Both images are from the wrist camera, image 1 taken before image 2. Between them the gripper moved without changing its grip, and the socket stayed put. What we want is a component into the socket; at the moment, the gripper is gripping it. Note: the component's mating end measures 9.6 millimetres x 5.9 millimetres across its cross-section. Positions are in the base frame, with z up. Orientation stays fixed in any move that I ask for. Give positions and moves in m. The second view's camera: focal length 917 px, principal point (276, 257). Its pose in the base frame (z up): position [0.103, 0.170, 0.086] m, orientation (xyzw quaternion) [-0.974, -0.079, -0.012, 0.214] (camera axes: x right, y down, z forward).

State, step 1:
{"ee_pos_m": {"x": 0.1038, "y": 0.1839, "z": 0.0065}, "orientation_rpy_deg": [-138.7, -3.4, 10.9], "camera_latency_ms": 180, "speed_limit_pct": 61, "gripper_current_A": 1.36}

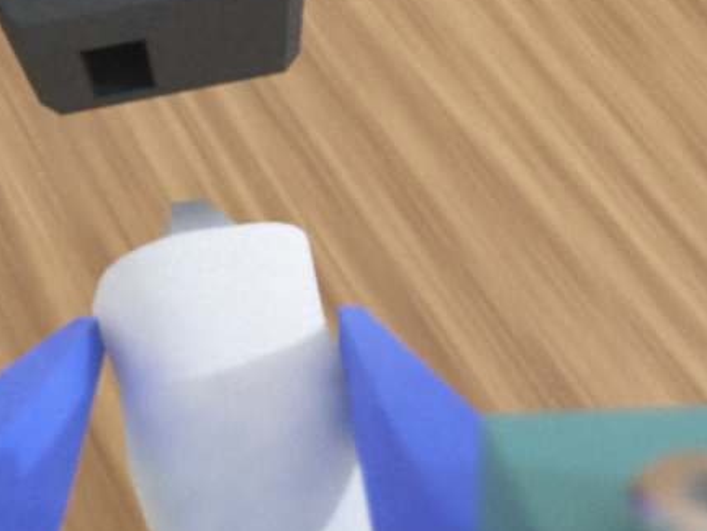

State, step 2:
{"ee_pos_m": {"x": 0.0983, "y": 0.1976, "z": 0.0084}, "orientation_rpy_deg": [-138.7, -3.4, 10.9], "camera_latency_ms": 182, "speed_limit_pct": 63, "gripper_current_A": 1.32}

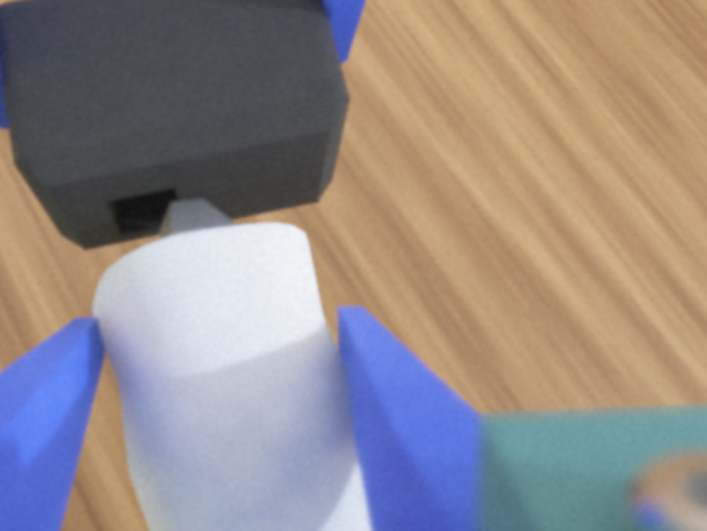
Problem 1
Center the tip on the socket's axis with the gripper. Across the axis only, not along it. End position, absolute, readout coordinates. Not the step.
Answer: {"x": 0.0954, "y": 0.1965, "z": 0.0082}
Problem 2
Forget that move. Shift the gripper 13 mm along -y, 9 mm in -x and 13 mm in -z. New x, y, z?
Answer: {"x": 0.0893, "y": 0.1846, "z": -0.0046}
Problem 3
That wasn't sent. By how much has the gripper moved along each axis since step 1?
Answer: {"x": -0.0055, "y": 0.0137, "z": 0.0019}
